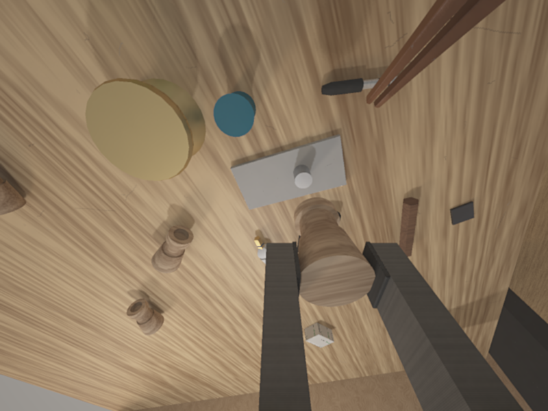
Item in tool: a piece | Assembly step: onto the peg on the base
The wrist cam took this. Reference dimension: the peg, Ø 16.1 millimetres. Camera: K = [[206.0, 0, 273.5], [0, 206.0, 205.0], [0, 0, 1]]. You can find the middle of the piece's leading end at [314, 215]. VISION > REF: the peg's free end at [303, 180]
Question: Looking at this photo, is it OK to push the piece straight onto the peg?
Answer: Not yet. Swing the piece's rear end 2° to the far side, pivoting on its leading end. Move the piece 1.3 mm left and 4.6 mm to the far side. Then push it straight on.
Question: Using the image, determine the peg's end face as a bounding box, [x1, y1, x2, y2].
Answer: [294, 172, 312, 188]
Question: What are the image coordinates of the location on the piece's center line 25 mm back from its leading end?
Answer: [322, 240]
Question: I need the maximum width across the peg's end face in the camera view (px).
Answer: 18
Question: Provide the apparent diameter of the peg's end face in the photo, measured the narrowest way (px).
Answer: 16
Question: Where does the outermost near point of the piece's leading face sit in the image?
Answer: [310, 197]
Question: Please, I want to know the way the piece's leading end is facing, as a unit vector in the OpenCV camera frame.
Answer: [0.00, -0.52, 0.85]
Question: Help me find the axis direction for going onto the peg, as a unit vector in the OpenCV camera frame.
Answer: [0.00, -0.55, 0.83]
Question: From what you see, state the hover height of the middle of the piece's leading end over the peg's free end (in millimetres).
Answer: 59.8
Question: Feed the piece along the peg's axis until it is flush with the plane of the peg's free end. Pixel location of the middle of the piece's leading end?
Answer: [303, 175]
